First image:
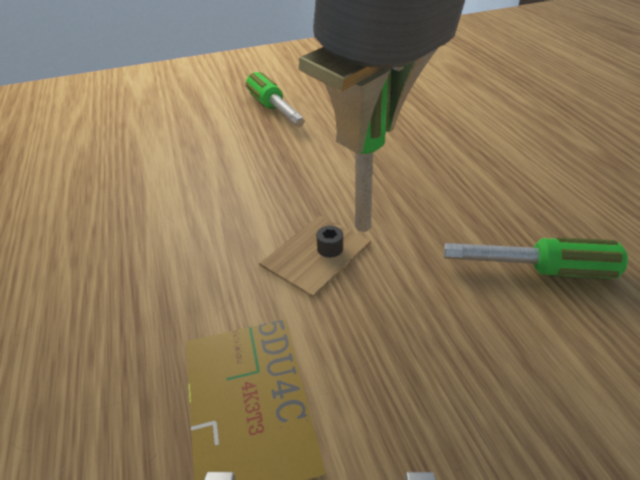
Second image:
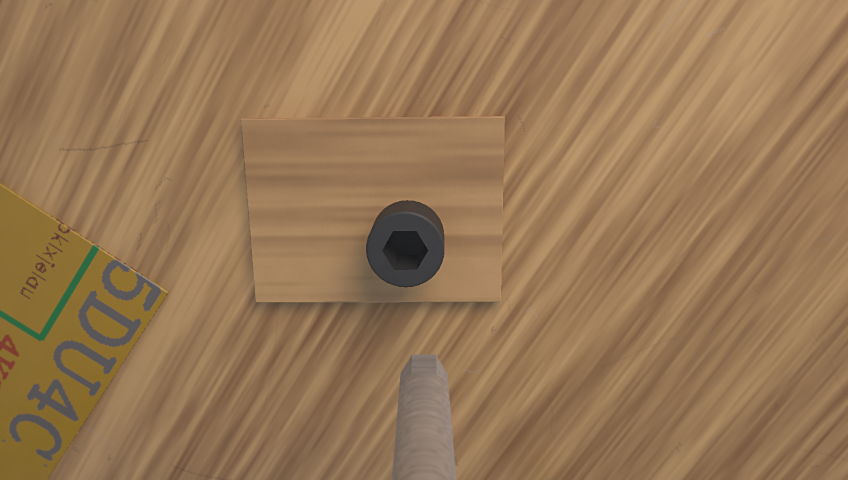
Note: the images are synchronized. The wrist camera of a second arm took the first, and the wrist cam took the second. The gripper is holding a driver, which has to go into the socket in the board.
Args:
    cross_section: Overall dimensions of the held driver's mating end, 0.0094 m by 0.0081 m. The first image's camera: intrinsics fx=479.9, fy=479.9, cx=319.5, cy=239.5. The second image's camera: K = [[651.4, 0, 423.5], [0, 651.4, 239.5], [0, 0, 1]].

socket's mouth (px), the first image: [329, 233]
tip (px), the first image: [363, 228]
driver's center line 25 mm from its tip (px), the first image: [363, 191]
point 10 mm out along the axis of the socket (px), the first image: [329, 221]
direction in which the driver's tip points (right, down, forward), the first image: [0.05, 0.77, 0.64]
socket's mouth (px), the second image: [405, 250]
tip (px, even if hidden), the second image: [423, 372]
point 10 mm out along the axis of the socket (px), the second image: [402, 264]
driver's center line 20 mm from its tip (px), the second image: [423, 421]
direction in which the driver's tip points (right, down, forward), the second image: [0.00, -0.22, 0.97]
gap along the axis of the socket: 13.1 mm
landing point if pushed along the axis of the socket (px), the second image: [425, 345]
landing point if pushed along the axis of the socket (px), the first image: [362, 244]

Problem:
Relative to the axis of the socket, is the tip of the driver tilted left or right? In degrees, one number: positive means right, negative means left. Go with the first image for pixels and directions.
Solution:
+1

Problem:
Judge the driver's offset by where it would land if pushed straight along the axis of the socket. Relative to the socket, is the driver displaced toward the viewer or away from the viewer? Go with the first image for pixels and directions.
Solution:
Toward the viewer

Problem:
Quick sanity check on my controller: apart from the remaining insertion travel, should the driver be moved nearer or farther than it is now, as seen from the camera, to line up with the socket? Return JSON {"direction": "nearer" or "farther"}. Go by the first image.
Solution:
{"direction": "farther"}

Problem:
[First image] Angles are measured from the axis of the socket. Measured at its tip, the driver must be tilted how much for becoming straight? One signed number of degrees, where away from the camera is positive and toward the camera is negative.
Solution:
+2°

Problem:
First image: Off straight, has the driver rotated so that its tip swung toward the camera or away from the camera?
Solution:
Toward the camera

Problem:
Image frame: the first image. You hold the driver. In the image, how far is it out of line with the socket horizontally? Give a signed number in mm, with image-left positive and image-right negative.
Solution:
-19.8 mm

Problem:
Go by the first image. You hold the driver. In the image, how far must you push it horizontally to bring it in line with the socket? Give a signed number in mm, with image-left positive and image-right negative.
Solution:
+19.8 mm
